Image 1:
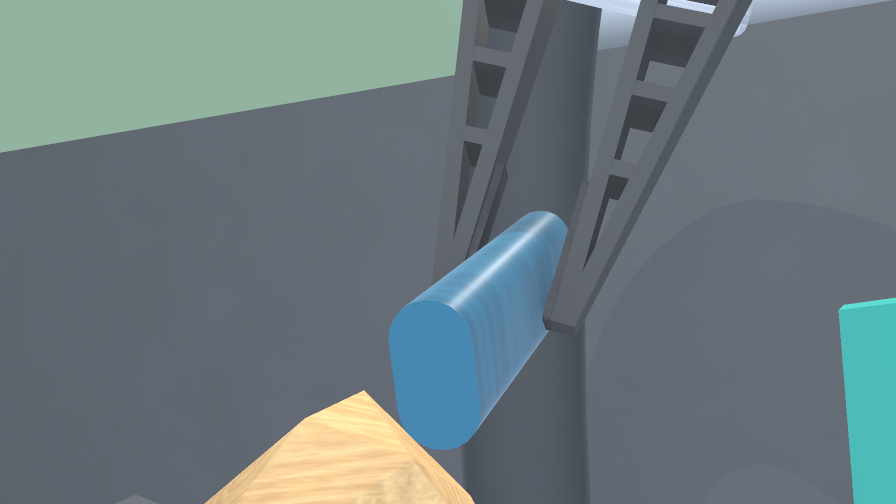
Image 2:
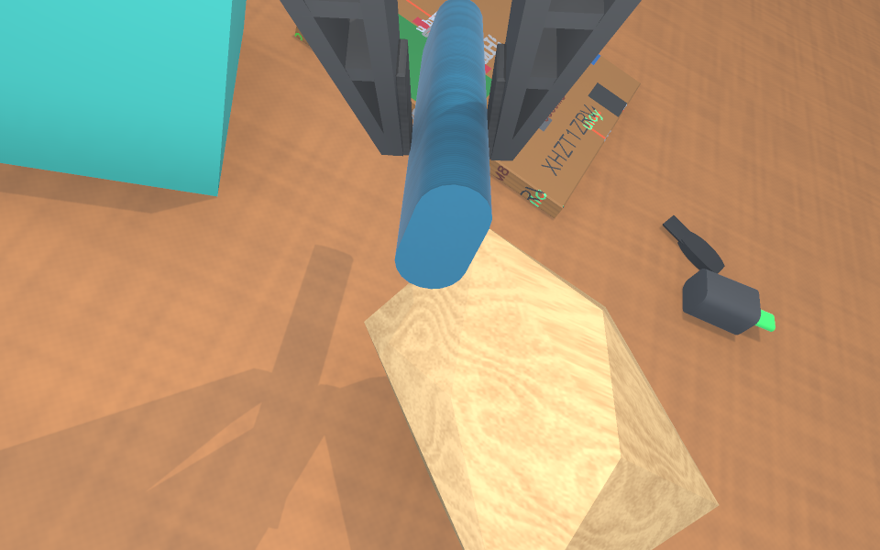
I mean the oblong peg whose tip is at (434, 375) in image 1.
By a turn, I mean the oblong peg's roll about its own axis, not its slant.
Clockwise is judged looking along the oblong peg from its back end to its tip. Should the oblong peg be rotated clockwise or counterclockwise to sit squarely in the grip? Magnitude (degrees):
counterclockwise, 19°
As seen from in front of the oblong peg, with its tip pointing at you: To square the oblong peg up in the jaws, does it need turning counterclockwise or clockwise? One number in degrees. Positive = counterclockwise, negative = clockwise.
-19
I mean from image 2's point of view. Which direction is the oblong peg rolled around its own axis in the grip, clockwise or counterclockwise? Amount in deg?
clockwise, 19°
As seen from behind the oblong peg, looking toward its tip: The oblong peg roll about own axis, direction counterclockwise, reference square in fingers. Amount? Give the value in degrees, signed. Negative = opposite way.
-19
